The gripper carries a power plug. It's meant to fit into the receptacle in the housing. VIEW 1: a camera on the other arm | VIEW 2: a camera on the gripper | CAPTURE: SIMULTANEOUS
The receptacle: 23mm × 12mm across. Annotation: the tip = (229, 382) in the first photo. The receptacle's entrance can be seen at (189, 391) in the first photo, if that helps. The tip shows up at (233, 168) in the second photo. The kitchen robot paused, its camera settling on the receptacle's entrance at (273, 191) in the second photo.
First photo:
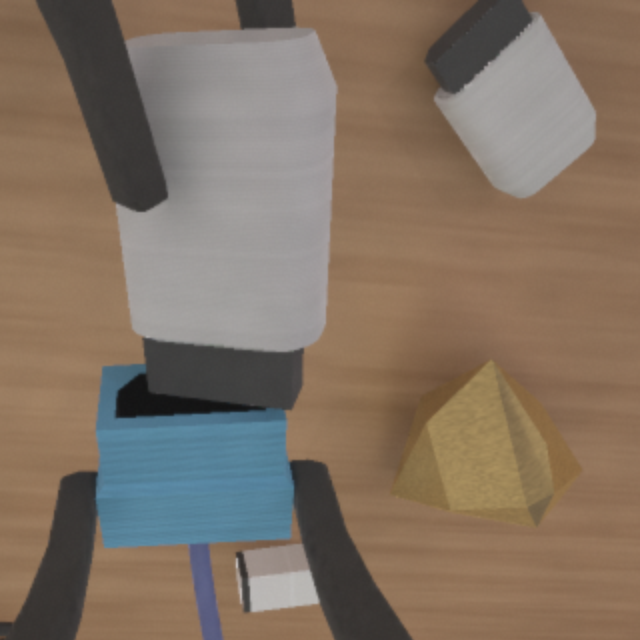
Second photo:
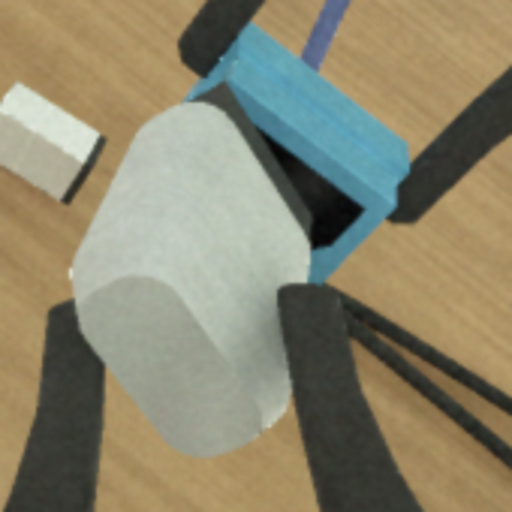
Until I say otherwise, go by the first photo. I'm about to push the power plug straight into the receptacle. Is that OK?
No. Swing the power plug's tail end 4.0° toward the camera, pivoting on its tip. Roll it 21.3° counterclockwise, as seen from its tail end. Move the power plug 6.4 mm left and 0.8 mm toward the camera. Then guide it straight in.

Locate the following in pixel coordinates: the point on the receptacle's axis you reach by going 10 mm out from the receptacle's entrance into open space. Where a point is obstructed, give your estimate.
(186, 336)

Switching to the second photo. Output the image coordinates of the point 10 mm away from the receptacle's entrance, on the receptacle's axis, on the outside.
(266, 221)

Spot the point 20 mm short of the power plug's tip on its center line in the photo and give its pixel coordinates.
(211, 240)

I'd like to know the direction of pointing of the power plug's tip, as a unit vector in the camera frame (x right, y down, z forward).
[0.21, -0.55, 0.81]

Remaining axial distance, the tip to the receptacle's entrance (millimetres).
0.9 mm

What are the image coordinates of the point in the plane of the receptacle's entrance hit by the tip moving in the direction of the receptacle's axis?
(233, 166)

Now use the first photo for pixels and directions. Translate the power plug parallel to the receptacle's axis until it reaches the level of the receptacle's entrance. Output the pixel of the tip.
(229, 387)

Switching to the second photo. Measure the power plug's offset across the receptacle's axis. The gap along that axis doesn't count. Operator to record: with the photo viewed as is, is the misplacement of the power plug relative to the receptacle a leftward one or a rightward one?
Leftward
